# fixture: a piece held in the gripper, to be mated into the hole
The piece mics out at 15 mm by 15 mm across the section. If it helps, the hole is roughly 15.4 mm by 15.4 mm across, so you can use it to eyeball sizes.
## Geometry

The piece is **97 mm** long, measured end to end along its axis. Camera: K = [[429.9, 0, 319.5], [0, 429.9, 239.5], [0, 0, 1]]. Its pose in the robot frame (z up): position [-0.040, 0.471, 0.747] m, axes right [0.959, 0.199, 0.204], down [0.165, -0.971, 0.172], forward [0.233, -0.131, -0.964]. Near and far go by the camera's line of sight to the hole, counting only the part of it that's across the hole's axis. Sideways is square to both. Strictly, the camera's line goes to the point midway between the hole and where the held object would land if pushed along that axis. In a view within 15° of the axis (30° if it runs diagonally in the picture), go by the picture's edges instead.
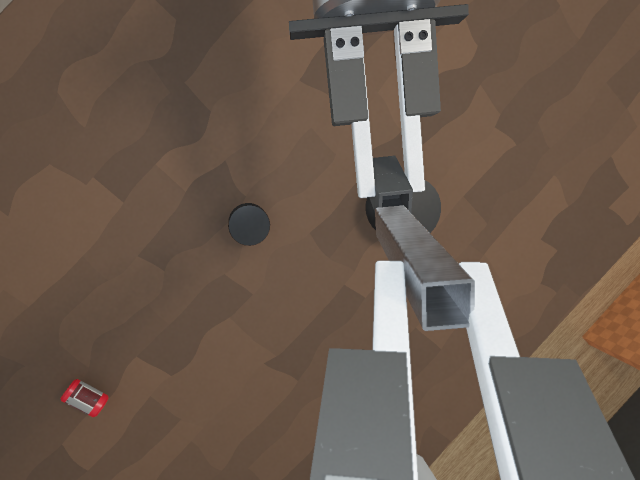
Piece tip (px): (390, 221)
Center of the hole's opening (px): (395, 206)
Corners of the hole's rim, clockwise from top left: (382, 196), (409, 193), (407, 215), (381, 218)
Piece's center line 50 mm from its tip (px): (412, 252)
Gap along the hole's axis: 32 mm
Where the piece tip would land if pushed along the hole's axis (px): (377, 189)
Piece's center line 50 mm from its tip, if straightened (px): (418, 290)
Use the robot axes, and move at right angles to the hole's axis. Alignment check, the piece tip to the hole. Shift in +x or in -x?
+x
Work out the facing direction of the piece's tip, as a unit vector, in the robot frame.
[0.16, 0.15, -0.97]
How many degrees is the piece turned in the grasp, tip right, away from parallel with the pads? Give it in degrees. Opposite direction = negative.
-9
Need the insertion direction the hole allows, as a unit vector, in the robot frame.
[0.00, 0.46, -0.89]
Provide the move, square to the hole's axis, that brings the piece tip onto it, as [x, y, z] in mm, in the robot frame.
[14.0, -7.4, -3.9]
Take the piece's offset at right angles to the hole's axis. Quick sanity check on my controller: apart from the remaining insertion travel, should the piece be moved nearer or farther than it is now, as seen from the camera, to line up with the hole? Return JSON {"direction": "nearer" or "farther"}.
{"direction": "farther"}
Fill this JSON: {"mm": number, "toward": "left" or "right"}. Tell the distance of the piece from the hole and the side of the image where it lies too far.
{"mm": 5, "toward": "left"}
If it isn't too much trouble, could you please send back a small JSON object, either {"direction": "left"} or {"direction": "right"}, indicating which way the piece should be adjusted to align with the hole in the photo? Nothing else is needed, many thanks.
{"direction": "right"}
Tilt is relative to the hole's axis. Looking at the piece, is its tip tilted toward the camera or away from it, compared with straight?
away
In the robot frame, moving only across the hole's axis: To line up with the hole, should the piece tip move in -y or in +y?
-y
